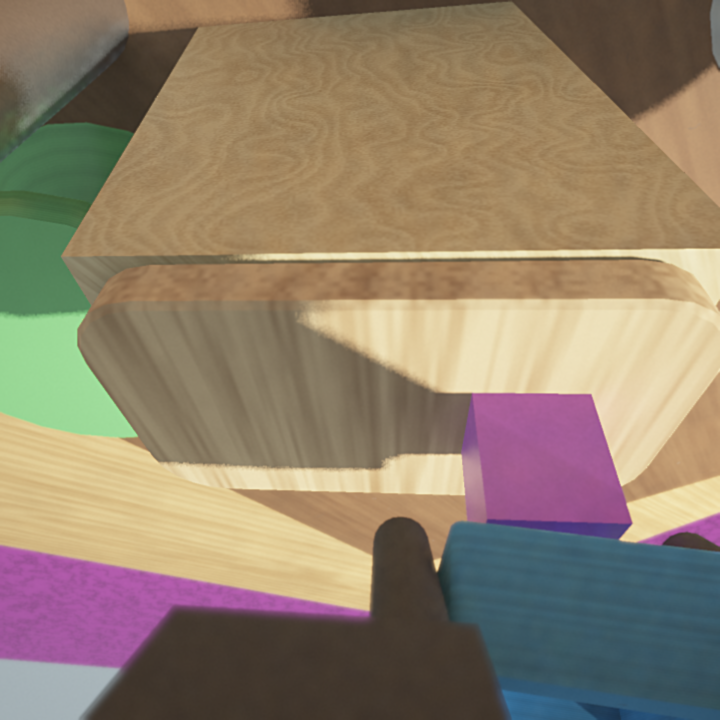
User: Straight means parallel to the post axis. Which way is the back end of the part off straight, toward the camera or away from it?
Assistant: Toward the camera, by 2°.

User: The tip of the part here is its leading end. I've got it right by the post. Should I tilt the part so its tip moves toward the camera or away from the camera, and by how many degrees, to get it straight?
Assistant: Tip toward the camera, 2°

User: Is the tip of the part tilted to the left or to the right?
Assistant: The tip is tilted to the right.

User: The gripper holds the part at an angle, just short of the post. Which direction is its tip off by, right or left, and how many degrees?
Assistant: Right, 4 degrees

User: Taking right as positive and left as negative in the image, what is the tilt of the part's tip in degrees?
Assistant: 4°

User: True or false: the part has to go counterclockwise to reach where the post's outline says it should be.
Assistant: True.

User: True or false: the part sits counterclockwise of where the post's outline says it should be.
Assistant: False.

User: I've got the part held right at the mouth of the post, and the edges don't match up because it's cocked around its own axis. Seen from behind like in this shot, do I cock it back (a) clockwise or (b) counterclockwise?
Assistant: b

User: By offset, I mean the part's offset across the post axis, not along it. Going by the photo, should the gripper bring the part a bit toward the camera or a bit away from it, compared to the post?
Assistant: A bit away from the camera, 1 mm.

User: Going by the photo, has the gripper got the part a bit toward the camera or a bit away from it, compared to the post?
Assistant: A bit toward the camera, 1 mm.

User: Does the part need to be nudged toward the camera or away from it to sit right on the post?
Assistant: Away from it
